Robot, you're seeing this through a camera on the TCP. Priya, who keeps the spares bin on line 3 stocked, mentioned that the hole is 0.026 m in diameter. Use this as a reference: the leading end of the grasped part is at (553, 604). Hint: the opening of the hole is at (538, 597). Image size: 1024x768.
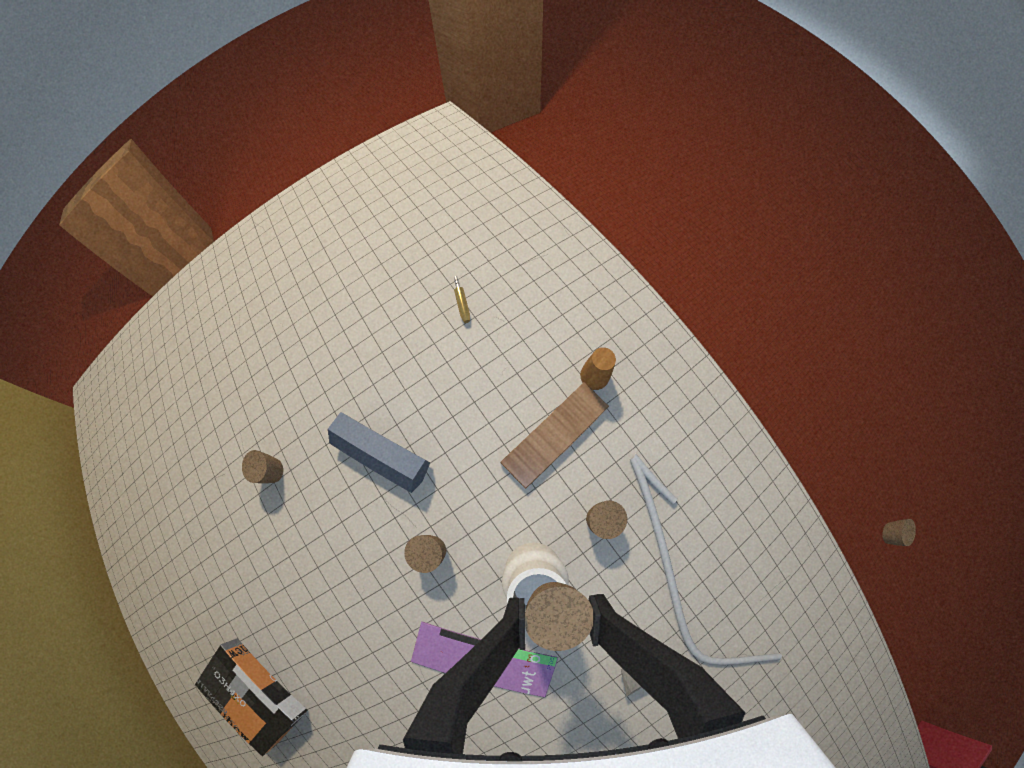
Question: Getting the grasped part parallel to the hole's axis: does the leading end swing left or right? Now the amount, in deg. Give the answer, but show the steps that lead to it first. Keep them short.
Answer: Leading end at (553, 604)
20 mm back along its center line: (557, 614)
If it were straight, that would be at (556, 615)
The difference has a component of 0.3 px right
At about 2.44 px/mm, that's 0.3 / 2.44 = 0.1 mm
Its tail end leans asin(0.1 / 20) = 0° that way
Answer: 0°
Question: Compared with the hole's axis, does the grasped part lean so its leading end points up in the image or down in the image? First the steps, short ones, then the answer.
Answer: Leading end at (553, 604)
20 mm back along its center line: (557, 614)
If it were straight, that would be at (556, 615)
The difference has a component of 1.8 px up in the image
At about 2.23 px/mm, that's 1.8 / 2.23 = 0.8 mm
Its tail end leans asin(0.8 / 20) = 2° that way, so its leading end points down in the image
Answer: Down
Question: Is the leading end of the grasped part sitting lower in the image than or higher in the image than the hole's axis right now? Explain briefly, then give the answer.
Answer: Leading end at (553, 604), hole at (538, 597)
Gap along the axis ≈ 26.0 mm
Pushed straight in, it lands at (549, 592)
Its miss has a component of 4.6 px up in the image
Scale that way ≈ 1.8 px/mm
Offset = 4.6 / 1.8 = 2.6 mm
Answer: Higher
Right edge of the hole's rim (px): (563, 597)
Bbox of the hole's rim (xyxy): [513, 574, 563, 620]
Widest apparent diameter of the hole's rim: 50 px
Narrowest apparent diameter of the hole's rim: 46 px
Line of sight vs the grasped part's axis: 13°
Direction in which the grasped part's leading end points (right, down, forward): [0.02, 0.33, 0.94]
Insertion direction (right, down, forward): [0.02, 0.29, 0.96]
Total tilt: 2°
